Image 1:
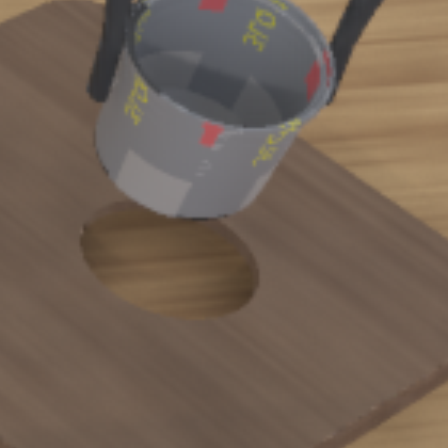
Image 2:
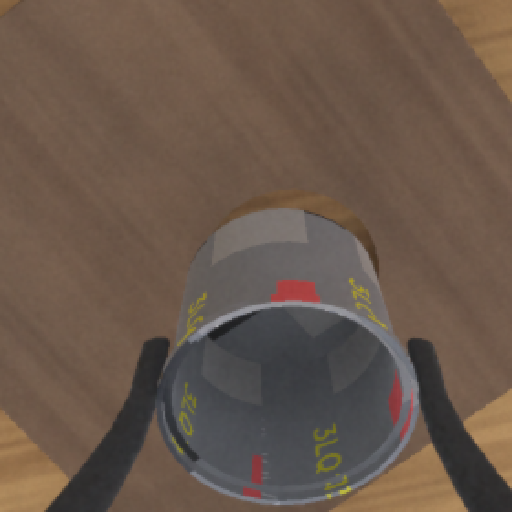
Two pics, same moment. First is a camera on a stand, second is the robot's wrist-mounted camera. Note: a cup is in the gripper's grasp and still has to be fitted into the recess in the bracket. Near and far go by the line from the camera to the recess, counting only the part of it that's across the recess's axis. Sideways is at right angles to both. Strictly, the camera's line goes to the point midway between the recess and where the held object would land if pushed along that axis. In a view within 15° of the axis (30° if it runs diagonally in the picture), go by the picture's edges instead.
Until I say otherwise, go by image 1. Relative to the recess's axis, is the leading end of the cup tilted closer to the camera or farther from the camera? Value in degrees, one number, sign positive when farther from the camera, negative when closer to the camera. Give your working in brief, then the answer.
If it were straight, the cup would be seen about 53° from end-on
It's seen about 44° from end-on
Its rear end leans 53 - 44 = 9° closer to the camera, so its leading end points farther from the camera
=> 9
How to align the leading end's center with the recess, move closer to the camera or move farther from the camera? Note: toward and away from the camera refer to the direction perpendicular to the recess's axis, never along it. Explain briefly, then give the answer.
Image 1: leading end at (179, 152), recess at (169, 257)
Image 2: leading end at (281, 290), recess at (290, 273)
Let g be the gap along the axis, d the offset away from image 1's camera, and s the offset to the right in image 1
s ≈ -5.8 mm
In image 1 it looks 22.9 mm out along the axis: 0.78 g + 0.63 d = 22.9
In image 2 it looks 3.2 mm out along the axis: 0.4 g - 0.79 d + 0.46 s = 3.2
Solving: g = 25.1 mm, d = 5.3 mm
=> Closer
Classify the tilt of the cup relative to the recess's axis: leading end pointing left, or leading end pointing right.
Left
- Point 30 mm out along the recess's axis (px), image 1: (206, 157)
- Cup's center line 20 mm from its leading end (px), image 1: (208, 94)
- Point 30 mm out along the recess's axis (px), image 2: (297, 334)
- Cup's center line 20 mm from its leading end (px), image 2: (284, 354)
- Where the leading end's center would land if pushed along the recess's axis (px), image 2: (277, 244)
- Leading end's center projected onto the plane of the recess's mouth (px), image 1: (149, 235)
